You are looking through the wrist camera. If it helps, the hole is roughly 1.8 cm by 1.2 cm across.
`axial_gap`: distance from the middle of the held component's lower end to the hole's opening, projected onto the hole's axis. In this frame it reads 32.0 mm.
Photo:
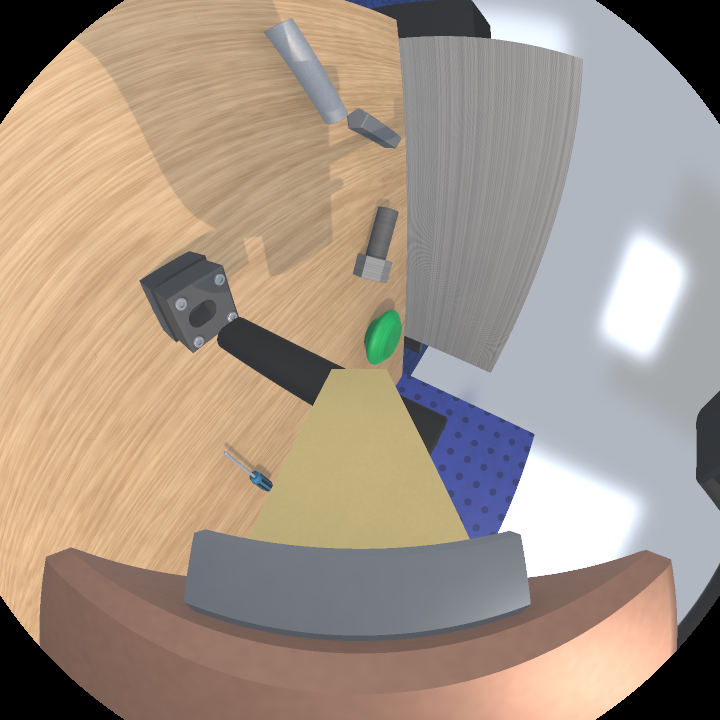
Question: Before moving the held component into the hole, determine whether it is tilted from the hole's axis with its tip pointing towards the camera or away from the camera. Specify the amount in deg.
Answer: 1° towards
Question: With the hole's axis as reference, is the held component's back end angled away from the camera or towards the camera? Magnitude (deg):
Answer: 1° away
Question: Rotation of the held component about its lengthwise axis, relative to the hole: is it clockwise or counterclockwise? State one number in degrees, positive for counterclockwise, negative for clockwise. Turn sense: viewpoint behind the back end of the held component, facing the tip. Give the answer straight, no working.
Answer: -1
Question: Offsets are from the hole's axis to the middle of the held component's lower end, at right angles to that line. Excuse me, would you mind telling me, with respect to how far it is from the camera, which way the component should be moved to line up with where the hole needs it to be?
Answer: Farther from the camera
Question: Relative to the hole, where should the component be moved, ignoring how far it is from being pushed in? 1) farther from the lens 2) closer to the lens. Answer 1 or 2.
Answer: 1
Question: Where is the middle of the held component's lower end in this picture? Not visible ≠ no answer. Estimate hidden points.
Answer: (231, 332)
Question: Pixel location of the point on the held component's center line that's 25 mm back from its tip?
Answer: (267, 353)
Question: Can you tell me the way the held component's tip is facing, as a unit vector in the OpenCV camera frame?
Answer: [-0.85, -0.39, 0.36]
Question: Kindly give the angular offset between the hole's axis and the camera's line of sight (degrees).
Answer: 33
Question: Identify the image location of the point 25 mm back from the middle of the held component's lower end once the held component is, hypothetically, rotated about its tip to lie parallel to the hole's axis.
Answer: (266, 353)
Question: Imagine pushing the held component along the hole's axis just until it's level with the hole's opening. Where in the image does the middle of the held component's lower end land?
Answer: (199, 312)
